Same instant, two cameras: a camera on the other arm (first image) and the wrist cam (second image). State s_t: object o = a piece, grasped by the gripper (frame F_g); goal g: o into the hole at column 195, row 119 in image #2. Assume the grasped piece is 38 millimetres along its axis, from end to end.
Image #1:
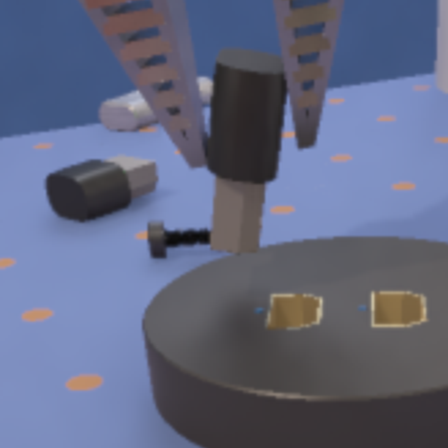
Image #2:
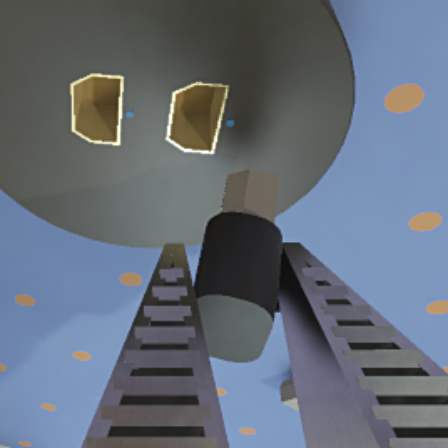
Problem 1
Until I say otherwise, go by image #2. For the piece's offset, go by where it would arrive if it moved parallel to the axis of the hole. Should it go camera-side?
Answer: Yes.

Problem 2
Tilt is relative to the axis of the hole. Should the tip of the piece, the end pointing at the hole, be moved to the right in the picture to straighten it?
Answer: No

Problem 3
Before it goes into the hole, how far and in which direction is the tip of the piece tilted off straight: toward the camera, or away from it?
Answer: 2.5° away from the camera

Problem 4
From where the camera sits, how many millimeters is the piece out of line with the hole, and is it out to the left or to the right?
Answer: 11.0 mm, to the right

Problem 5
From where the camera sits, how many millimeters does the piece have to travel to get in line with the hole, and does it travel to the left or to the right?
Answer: 11.0 mm, to the left
